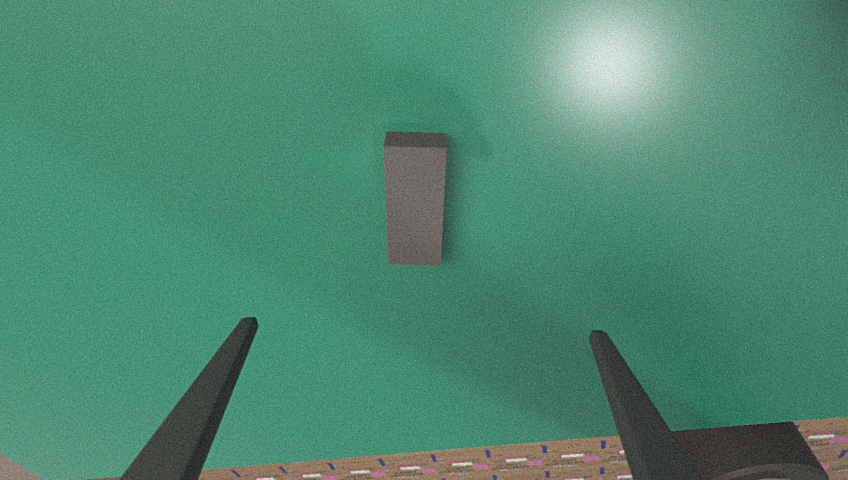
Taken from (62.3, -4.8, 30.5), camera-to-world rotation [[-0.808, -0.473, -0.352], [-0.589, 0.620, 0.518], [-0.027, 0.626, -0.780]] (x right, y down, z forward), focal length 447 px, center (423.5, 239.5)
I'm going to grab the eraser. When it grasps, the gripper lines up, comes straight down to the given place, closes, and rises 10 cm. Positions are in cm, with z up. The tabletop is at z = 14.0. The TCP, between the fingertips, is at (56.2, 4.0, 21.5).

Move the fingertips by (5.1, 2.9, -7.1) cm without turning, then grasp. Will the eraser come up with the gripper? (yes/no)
no

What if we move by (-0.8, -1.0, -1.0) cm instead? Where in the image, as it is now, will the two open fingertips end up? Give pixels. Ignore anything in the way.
(302, 291) and (622, 303)

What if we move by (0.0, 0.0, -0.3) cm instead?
(260, 315) and (587, 327)

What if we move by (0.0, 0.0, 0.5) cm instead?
(252, 335) and (594, 348)

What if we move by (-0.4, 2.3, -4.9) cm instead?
(281, 264) and (522, 273)

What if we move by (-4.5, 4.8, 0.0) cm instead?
(315, 431) and (571, 441)

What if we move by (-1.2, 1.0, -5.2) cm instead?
(314, 251) and (558, 259)

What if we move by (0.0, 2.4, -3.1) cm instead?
(258, 292) and (520, 301)
